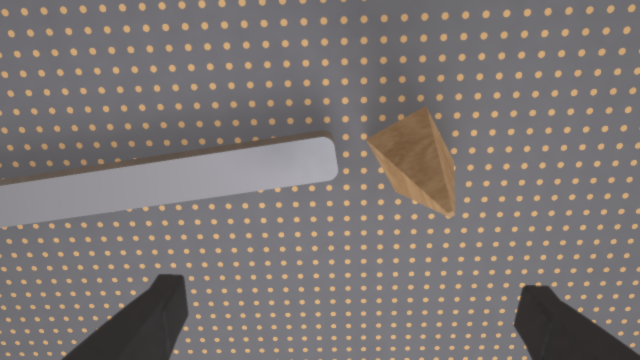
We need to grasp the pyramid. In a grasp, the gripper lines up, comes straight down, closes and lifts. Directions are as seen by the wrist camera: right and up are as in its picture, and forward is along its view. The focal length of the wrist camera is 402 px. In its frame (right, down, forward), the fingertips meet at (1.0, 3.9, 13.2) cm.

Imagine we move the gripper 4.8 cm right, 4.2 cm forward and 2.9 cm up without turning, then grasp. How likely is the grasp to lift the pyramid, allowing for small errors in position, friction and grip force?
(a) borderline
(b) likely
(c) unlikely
a

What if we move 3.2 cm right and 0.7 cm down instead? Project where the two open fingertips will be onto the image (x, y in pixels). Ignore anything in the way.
(283, 316) and (614, 326)

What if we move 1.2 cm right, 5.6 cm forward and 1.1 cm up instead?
(251, 238) and (483, 245)

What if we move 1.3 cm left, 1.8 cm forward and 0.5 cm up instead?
(167, 268) and (457, 277)

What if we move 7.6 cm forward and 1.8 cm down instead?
(235, 287) and (444, 293)

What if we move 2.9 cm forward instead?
(210, 274) and (481, 283)

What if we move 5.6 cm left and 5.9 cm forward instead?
(110, 259) and (337, 266)

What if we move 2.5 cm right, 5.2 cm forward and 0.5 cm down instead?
(279, 273) and (516, 280)
